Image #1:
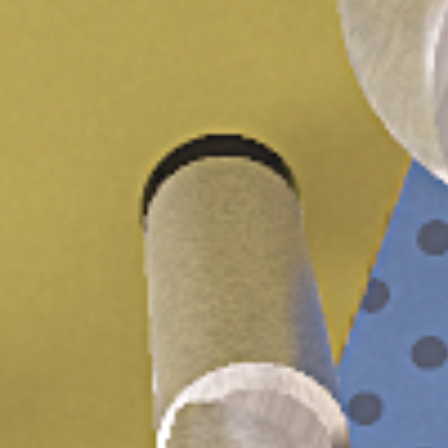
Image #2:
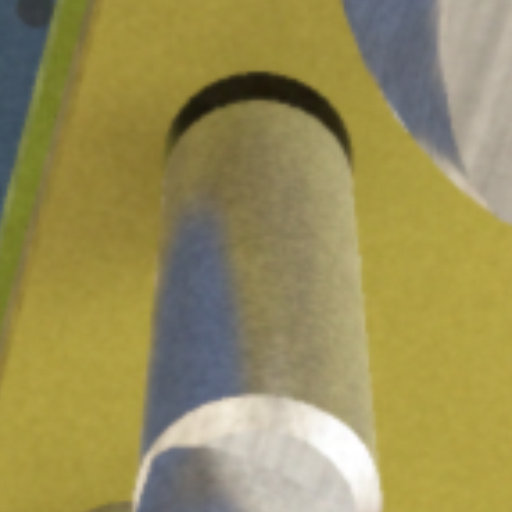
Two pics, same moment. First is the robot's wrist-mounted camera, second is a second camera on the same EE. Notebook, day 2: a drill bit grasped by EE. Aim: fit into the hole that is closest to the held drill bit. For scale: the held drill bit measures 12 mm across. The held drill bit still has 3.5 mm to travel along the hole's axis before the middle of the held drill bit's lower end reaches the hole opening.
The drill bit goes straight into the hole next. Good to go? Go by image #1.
Yes. It's lined up and straight, so slide it straight in.
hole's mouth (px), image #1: (221, 210)
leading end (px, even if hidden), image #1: (223, 226)
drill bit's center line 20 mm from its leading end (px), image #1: (236, 325)
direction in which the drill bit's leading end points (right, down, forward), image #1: [0.00, -0.37, 0.93]
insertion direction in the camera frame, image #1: [0.00, -0.37, 0.93]
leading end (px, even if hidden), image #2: (257, 182)
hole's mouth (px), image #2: (257, 161)
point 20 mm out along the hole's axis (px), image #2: (257, 291)
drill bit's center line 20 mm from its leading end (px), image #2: (257, 318)
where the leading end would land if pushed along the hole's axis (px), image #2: (257, 161)
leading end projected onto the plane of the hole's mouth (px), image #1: (221, 210)
